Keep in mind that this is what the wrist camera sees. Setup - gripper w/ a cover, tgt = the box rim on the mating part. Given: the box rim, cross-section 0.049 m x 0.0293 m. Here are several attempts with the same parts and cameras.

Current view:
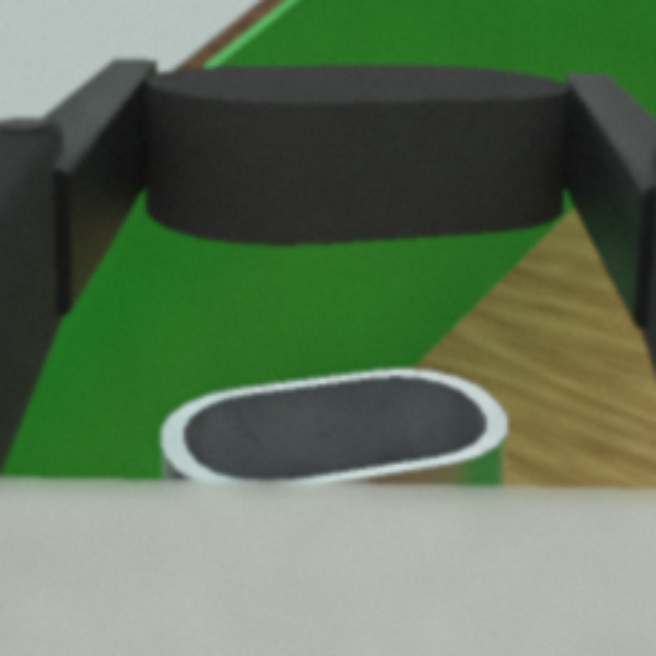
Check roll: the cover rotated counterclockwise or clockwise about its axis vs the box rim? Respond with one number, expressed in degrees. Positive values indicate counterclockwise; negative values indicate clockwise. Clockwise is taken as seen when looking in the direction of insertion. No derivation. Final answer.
1.7
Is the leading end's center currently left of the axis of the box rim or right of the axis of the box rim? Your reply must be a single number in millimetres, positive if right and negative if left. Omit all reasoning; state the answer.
2
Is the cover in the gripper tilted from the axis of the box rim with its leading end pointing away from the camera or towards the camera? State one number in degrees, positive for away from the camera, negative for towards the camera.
-5.3
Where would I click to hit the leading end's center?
[358, 207]
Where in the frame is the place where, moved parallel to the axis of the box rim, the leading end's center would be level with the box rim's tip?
[351, 445]
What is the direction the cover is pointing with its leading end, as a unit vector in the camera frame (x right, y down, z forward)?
[-0.04, 0.99, 0.13]

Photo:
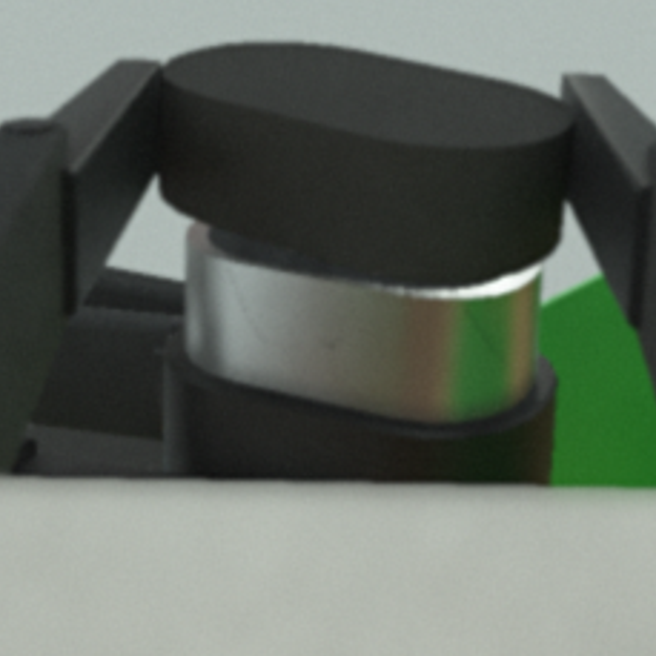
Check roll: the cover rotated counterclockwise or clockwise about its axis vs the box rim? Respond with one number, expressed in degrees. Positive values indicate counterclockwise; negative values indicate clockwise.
-6.8
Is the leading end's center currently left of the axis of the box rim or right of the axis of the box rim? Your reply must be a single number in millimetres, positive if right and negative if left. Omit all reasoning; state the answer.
-1
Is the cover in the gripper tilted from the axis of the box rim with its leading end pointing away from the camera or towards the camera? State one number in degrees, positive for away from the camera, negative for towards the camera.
2.2
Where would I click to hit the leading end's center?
[356, 208]
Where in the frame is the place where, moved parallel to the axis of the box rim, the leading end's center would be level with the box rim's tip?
[354, 248]
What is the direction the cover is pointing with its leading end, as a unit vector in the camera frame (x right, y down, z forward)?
[-0.08, 0.96, 0.25]

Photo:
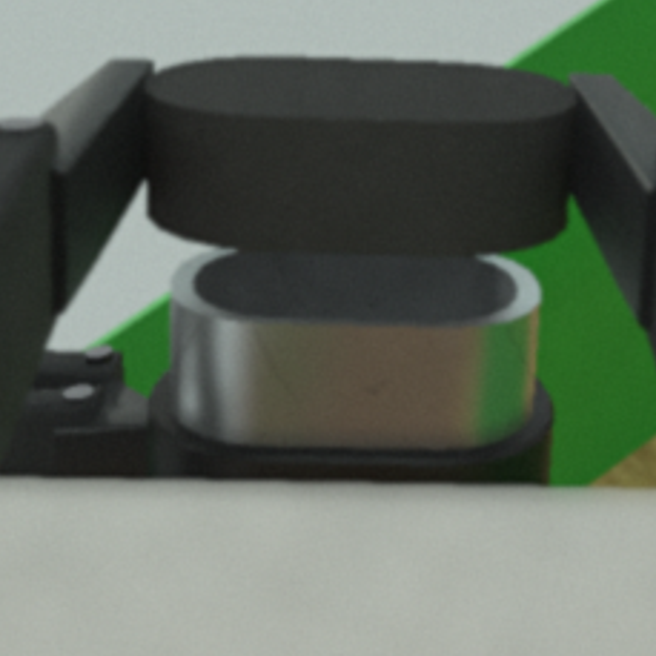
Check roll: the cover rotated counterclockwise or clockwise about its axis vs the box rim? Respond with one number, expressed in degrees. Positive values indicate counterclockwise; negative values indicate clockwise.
0.0
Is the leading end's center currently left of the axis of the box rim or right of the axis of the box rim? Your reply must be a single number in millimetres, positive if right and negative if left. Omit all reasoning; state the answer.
0
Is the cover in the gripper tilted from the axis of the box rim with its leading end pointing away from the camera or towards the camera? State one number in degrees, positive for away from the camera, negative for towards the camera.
0.0
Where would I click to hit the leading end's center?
[358, 208]
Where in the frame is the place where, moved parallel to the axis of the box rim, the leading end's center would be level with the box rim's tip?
[356, 281]
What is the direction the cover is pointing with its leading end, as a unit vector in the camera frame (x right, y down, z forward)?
[-0.04, 0.98, 0.22]

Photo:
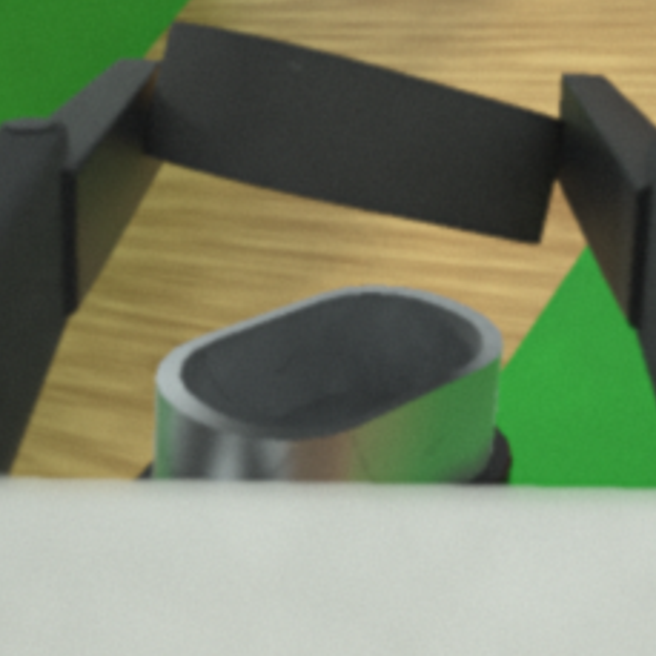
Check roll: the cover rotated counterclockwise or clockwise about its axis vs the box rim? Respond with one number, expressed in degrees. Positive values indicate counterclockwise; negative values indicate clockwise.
-16.2
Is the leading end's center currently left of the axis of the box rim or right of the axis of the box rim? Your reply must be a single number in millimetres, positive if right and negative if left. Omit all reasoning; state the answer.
0
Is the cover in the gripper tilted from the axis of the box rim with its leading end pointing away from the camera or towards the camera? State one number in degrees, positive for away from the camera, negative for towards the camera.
-17.6
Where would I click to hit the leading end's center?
[346, 200]
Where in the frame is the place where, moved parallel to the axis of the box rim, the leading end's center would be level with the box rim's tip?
[337, 332]
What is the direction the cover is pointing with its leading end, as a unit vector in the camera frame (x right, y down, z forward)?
[-0.23, 0.97, -0.06]

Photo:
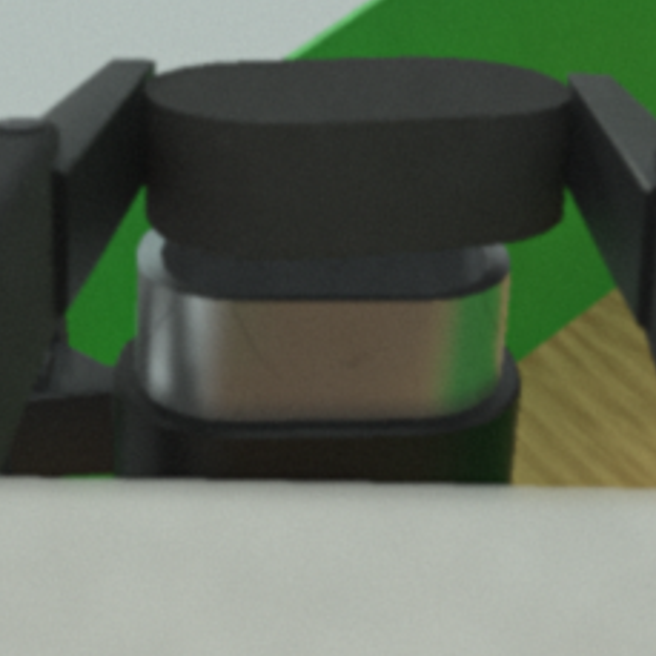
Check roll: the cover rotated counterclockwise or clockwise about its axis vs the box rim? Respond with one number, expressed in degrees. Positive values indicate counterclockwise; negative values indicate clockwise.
10.1
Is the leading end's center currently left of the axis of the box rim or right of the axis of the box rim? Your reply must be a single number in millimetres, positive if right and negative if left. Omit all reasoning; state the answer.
4
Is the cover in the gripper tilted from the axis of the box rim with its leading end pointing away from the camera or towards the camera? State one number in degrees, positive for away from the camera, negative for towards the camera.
-4.1
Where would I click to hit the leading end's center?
[358, 208]
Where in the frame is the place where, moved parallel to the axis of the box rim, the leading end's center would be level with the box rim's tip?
[356, 252]
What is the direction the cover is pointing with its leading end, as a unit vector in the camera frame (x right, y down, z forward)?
[-0.04, 0.98, 0.22]

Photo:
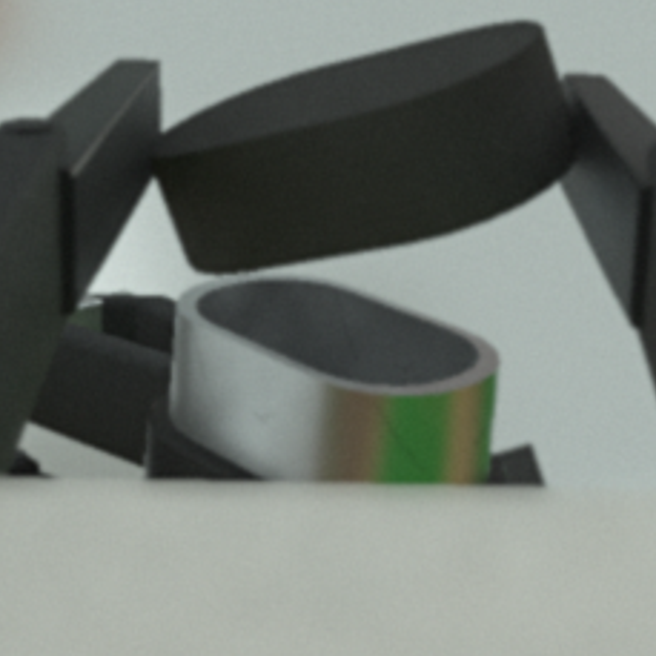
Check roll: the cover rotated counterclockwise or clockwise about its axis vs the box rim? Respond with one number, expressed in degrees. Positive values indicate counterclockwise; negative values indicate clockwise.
18.3
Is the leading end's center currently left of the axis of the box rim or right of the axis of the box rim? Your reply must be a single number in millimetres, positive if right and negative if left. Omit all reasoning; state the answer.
5
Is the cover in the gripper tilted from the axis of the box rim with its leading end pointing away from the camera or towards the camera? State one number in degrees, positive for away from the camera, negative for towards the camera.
2.1
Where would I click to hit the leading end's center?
[380, 203]
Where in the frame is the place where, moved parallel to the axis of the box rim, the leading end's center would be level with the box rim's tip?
[368, 343]
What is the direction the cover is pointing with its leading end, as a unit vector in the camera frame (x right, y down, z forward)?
[0.31, 0.93, 0.19]

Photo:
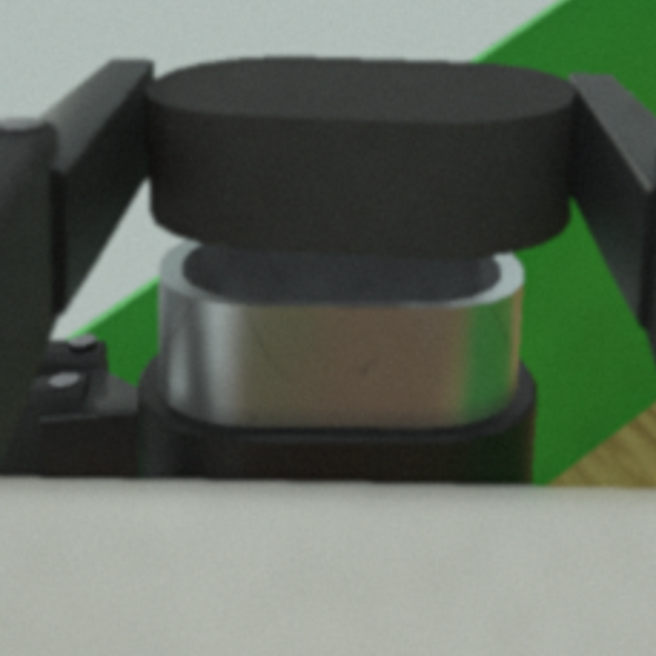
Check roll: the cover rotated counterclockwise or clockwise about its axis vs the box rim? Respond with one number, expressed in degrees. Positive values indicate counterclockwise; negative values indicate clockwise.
-11.9
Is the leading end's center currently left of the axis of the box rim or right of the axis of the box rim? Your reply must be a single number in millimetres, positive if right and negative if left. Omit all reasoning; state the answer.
2
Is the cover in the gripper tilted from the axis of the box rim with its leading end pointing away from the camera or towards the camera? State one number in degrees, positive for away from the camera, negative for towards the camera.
0.0
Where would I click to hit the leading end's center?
[361, 208]
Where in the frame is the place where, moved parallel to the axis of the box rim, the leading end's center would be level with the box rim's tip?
[359, 274]
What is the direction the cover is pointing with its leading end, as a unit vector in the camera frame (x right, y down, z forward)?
[0.00, 0.98, 0.22]

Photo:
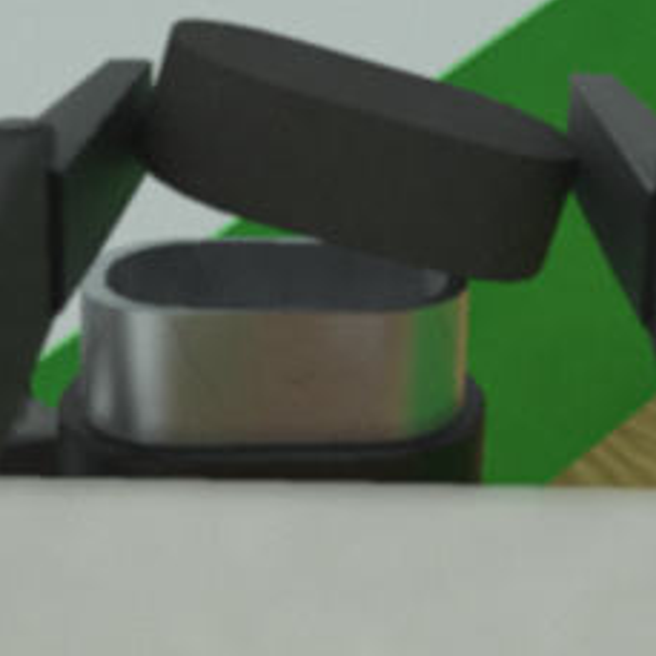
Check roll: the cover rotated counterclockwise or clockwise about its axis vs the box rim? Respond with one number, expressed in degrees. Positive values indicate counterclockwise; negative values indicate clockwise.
0.6
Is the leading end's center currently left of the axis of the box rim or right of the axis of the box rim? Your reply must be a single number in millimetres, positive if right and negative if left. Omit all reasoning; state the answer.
8
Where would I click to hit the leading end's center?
[342, 204]
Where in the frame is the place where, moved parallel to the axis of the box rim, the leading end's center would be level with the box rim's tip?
[340, 259]
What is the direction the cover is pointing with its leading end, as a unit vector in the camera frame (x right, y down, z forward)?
[-0.30, 0.94, 0.17]
